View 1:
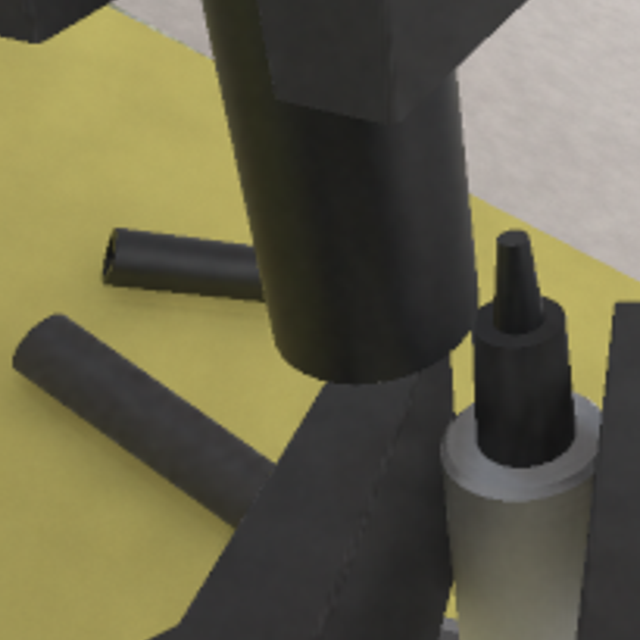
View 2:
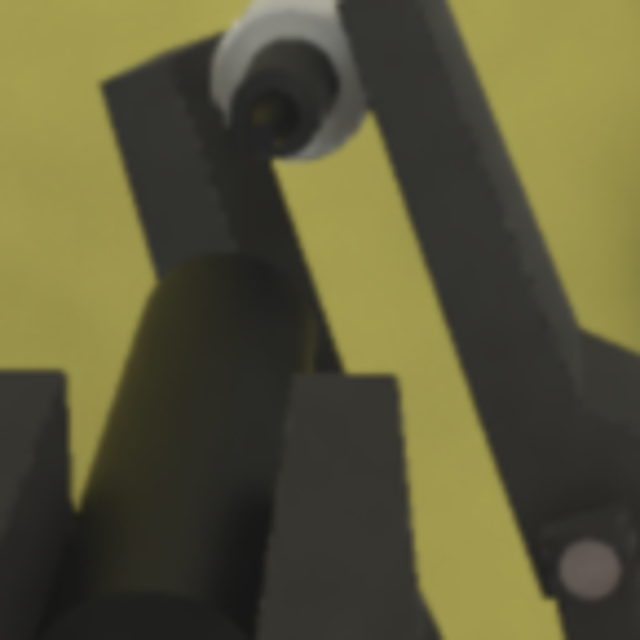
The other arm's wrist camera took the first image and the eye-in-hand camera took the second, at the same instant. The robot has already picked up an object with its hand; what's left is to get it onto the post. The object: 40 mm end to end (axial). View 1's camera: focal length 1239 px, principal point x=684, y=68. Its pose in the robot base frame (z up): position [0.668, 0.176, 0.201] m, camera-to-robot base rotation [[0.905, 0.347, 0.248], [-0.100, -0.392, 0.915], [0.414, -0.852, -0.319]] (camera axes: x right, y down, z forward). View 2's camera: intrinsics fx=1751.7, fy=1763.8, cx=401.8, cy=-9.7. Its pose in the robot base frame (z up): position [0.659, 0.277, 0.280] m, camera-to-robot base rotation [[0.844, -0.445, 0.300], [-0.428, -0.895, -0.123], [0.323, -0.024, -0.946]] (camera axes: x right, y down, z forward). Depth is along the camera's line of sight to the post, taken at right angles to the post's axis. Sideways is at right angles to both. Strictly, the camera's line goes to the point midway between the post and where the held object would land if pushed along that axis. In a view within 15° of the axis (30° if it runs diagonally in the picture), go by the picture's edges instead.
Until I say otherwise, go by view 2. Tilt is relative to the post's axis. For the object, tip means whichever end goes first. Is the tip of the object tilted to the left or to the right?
The tip is tilted to the left.

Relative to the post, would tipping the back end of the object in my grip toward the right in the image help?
No

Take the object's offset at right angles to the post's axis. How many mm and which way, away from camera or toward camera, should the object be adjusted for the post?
13.7 mm toward the camera.

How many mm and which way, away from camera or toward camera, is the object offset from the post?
13.7 mm away from the camera.

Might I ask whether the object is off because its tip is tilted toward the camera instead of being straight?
Yes
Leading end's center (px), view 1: x=378, y=314
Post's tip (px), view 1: x=513, y=237
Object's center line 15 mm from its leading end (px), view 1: x=347, y=117
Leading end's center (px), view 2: x=228, y=332
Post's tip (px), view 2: x=261, y=138
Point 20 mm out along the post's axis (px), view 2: x=215, y=219
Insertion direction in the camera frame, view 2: [0.06, -0.16, 0.98]
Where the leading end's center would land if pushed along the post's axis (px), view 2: x=231, y=323
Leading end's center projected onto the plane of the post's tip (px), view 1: x=380, y=338

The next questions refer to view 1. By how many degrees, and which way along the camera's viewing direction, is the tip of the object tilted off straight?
7° away from the camera

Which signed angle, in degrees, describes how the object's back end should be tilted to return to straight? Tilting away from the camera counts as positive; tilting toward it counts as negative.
+7°
